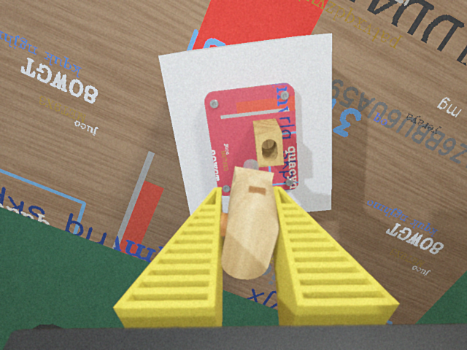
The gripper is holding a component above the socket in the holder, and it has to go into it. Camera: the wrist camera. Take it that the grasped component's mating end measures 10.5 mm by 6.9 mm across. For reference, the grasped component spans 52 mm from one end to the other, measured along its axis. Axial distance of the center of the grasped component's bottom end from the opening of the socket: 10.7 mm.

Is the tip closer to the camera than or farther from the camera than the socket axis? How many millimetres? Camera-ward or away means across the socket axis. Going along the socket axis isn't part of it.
Farther, 3.5 mm
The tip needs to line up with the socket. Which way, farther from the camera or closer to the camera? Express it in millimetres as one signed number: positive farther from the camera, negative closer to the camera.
-3.5
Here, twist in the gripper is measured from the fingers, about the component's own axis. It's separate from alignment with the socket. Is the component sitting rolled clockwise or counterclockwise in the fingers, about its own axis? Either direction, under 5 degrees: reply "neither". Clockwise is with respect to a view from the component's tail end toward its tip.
Clockwise
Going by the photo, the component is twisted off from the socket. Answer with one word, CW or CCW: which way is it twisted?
CW
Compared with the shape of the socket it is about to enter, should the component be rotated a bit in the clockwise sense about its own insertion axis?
No
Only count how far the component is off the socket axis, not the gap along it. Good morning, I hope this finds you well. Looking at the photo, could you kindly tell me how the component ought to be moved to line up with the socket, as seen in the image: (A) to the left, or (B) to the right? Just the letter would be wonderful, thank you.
B
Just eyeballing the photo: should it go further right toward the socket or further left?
It should go further right.
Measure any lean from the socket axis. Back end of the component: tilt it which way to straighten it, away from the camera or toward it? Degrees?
Toward the camera, 5.0°
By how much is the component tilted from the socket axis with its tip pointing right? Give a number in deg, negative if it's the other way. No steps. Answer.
3.1
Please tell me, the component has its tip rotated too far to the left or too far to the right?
Too far to the right.
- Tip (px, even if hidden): (250, 168)
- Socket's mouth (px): (269, 150)
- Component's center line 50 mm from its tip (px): (248, 241)
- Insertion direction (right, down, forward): [0.02, -0.39, 0.92]
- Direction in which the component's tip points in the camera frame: [0.06, -0.48, 0.88]
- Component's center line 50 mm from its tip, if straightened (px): (255, 229)
